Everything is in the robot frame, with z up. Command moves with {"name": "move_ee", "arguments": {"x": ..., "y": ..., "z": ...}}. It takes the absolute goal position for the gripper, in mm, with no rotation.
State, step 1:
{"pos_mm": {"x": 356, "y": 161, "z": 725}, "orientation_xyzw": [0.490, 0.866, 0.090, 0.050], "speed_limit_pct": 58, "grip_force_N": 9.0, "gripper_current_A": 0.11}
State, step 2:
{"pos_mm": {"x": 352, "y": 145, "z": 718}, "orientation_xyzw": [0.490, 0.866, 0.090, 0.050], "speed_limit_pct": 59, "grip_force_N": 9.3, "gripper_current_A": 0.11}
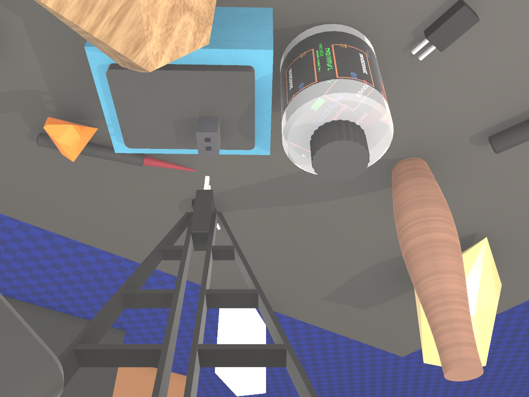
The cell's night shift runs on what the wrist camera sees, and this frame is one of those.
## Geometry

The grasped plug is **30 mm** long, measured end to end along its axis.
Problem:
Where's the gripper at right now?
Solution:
{"x": 352, "y": 145, "z": 718}
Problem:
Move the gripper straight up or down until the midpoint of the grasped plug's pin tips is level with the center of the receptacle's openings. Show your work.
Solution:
Now at {"x": 352, "y": 145, "z": 718}
Move by {"x": 0, "y": 0, "z": -26}
x: 352 + 0 = 352
y: 145 + 0 = 145
z: 718 - 26 = 692
Answer: {"name": "move_ee", "arguments": {"x": 352, "y": 145, "z": 692}}
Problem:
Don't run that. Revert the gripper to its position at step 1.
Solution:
{"name": "move_ee", "arguments": {"x": 356, "y": 161, "z": 725}}
